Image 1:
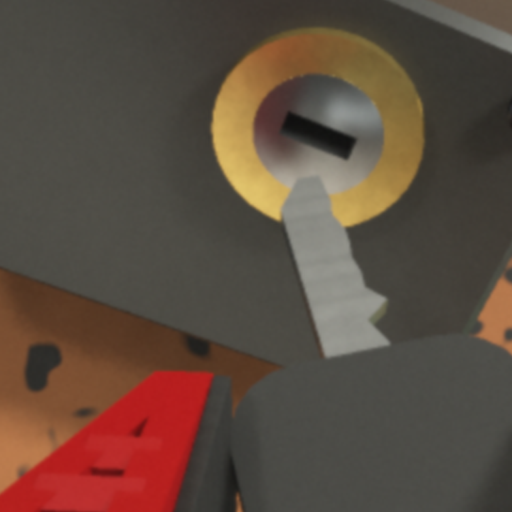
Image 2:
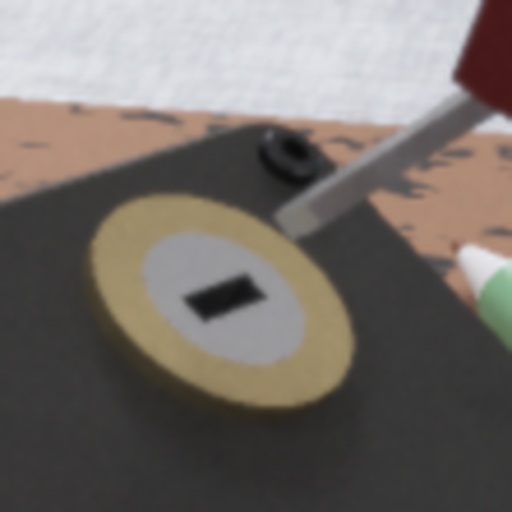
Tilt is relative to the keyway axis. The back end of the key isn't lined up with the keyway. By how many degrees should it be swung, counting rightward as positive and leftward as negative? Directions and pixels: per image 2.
-24°
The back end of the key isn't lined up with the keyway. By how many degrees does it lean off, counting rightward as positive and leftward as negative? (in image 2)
+24°
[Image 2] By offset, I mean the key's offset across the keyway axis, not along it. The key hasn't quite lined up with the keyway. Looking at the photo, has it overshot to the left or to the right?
It has overshot to the right.
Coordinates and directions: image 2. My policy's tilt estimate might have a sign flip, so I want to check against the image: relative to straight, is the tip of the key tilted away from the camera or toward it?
The tip is tilted toward the camera.
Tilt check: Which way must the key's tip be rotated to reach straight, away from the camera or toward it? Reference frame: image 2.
The tip must be rotated 18° away from the camera.
